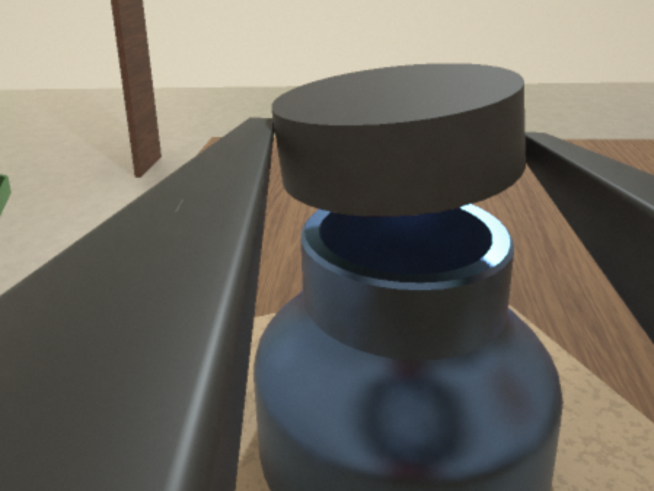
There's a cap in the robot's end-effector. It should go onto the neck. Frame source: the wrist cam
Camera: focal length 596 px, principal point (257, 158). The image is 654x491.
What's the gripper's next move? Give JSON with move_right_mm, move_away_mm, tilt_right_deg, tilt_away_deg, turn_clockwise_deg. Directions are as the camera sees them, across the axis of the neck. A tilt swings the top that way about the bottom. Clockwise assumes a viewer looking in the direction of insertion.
{"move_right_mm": 1.7, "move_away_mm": 0.3, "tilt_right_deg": 6, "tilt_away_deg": -1, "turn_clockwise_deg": 0}
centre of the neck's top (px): (403, 230)
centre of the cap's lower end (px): (398, 167)
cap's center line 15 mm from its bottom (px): (392, 107)
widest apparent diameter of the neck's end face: 205 px
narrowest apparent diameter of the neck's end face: 91 px
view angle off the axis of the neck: 63°
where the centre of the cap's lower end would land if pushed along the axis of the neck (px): (396, 230)
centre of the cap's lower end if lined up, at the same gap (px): (405, 167)
